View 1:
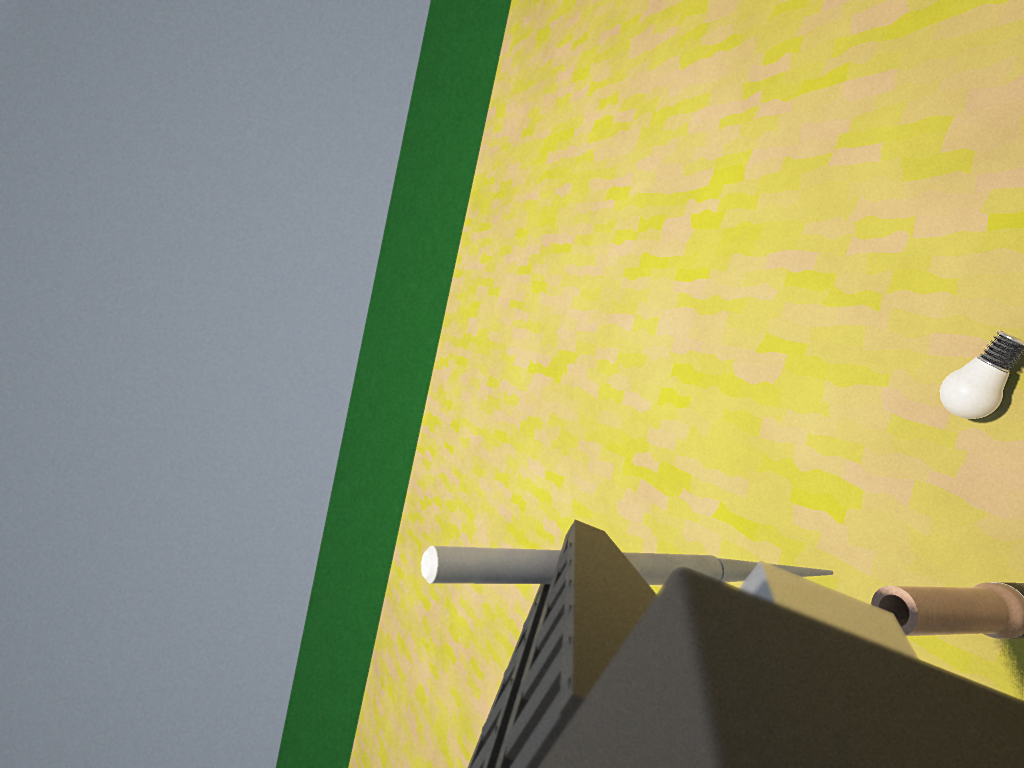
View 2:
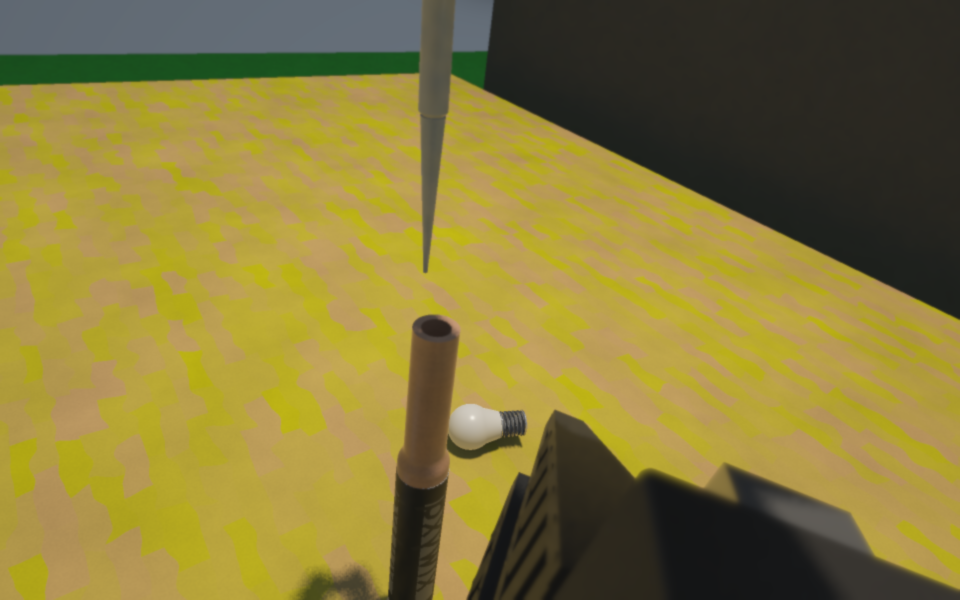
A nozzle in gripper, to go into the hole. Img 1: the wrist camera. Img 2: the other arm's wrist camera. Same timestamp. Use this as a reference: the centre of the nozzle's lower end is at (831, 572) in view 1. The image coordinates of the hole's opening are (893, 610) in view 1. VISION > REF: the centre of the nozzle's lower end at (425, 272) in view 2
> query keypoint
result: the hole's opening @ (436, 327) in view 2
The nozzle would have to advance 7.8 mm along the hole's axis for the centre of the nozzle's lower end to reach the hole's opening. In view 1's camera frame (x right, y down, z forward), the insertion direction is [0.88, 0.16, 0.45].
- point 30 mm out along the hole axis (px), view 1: (811, 611)
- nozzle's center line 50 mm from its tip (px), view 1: (679, 569)
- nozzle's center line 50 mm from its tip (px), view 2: (435, 65)
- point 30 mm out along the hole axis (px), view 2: (447, 214)
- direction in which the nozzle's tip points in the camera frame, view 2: [-0.09, 0.85, 0.52]
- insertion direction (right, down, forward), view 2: [-0.12, 0.84, 0.52]
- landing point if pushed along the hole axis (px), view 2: (423, 298)
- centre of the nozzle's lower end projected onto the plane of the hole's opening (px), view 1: (850, 573)

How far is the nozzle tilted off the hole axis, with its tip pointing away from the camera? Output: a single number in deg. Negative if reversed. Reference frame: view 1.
-1.5

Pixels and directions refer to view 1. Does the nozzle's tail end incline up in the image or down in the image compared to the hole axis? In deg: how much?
down, 0.5 degrees

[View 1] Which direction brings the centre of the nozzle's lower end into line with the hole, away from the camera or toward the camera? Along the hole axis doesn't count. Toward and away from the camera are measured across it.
toward

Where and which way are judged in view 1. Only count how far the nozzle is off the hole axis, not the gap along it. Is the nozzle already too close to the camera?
No

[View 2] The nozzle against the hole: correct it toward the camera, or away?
toward the camera

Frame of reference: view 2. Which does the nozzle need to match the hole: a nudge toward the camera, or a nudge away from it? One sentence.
It needs a nudge toward the camera.

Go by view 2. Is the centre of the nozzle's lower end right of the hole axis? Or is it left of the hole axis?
left

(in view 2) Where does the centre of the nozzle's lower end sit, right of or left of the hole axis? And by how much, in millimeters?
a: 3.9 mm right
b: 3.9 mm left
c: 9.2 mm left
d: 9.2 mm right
b
